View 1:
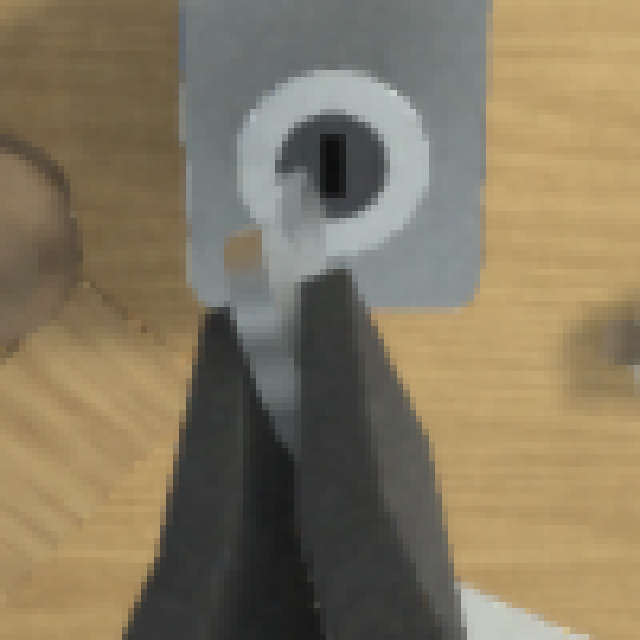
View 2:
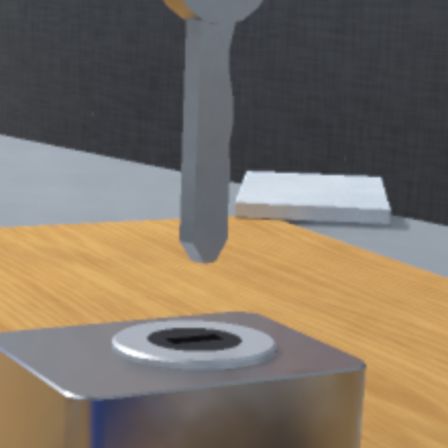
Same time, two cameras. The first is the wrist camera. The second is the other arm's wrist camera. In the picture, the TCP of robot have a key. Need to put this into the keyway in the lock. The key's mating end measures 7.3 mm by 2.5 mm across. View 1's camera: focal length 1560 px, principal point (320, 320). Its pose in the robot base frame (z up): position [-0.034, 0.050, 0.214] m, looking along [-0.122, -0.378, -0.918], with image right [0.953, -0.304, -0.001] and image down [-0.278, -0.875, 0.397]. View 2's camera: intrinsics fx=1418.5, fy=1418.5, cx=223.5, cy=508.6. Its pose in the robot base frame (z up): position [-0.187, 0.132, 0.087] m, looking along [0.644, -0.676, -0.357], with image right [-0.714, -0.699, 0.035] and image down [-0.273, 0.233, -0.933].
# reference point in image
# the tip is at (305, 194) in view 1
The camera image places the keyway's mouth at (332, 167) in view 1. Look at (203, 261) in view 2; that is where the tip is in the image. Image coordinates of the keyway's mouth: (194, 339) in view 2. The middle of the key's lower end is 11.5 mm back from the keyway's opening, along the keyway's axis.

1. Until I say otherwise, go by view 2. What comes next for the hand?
Twist the key 21° clockwise, as seen from its rear end. Move the key 0.9 mm left and 3.0 mm farther from the camera. Then push it straight in.
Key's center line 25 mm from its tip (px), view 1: (300, 279)
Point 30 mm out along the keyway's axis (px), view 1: (334, 258)
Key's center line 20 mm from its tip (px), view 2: (209, 108)
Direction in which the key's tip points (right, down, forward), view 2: [-0.04, 0.93, 0.36]
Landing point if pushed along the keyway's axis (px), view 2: (200, 344)
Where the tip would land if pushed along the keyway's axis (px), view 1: (306, 162)
